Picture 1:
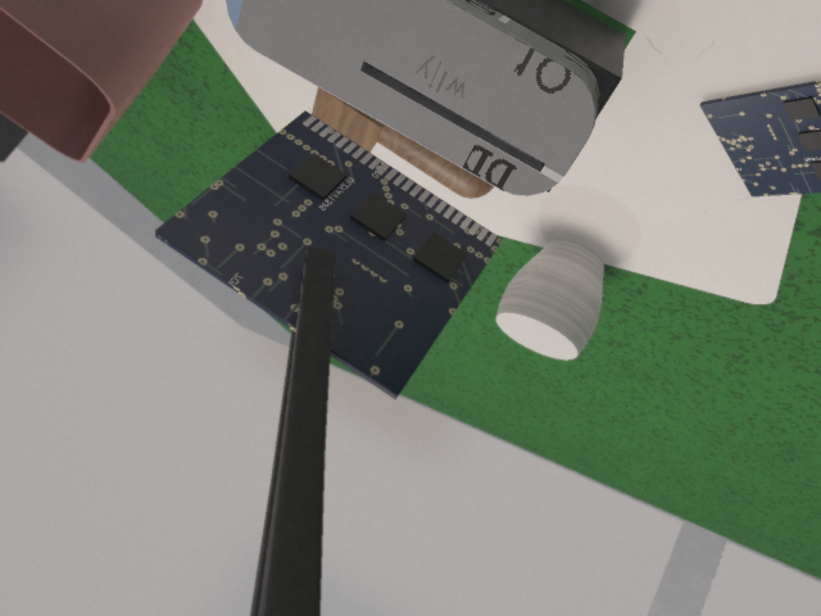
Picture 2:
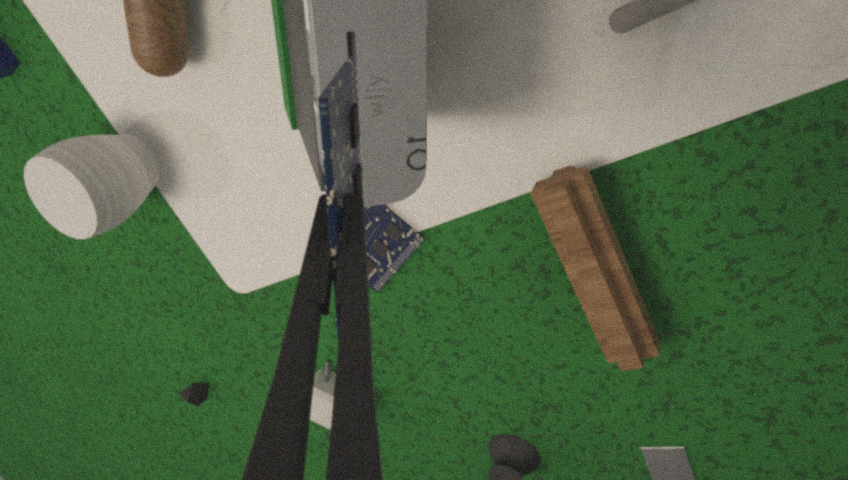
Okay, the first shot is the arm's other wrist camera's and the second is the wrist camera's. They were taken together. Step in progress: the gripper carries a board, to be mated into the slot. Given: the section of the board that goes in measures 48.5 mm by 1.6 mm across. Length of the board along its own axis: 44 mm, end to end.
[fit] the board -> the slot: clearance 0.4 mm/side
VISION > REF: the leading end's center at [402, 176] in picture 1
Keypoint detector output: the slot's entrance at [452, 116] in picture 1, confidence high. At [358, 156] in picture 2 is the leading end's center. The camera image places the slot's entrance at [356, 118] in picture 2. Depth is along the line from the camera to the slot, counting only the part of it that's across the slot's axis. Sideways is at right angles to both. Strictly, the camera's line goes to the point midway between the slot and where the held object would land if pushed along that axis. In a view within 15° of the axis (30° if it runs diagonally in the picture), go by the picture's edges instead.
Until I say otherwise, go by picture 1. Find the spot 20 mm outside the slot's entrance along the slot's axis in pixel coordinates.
[430, 140]

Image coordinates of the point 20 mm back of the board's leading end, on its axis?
[351, 231]

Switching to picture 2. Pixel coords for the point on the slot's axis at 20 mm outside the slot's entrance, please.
[371, 143]

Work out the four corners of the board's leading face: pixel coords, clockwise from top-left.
[349, 58], [356, 58], [365, 242], [359, 242]

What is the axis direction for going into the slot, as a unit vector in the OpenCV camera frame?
[-0.30, -0.50, 0.81]

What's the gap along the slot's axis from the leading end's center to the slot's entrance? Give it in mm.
30.1 mm

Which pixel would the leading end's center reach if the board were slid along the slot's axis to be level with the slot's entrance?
[336, 117]

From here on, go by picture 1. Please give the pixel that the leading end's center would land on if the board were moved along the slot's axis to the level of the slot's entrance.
[438, 135]

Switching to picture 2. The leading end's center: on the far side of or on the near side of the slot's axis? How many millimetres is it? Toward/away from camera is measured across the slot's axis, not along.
3.2 mm to the near side

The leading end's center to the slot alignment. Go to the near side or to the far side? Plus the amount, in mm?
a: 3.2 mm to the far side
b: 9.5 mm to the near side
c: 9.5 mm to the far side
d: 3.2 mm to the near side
a

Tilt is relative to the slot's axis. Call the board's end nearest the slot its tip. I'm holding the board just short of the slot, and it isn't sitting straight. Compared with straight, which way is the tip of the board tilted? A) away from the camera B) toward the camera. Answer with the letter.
A

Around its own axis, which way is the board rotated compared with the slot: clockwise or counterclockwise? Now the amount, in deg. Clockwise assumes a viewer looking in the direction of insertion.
1 deg clockwise

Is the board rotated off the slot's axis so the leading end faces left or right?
right

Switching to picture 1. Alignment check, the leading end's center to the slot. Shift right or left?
right
